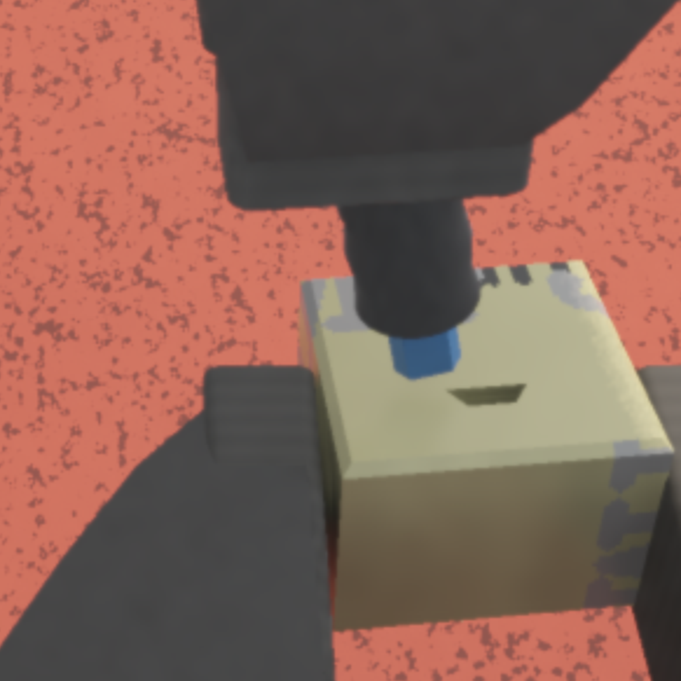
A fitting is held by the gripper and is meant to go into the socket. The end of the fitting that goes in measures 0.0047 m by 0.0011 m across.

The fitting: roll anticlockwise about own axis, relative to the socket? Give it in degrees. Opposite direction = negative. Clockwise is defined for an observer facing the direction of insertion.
0
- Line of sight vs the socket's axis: 45°
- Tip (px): (429, 370)
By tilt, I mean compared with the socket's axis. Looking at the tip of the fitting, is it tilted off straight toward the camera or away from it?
Away
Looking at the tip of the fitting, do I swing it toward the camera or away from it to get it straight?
Toward
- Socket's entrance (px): (489, 395)
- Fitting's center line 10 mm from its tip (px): (411, 262)
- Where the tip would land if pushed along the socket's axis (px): (428, 387)
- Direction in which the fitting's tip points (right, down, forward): [0.20, 0.83, 0.53]
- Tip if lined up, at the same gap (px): (491, 378)
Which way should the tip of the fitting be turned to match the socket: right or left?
Left
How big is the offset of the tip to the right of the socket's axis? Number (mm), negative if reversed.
-4.2
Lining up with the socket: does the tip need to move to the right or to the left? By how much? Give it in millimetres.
Right, 4.2 mm
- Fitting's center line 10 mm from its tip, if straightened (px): (441, 259)
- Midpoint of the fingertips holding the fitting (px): (344, 86)
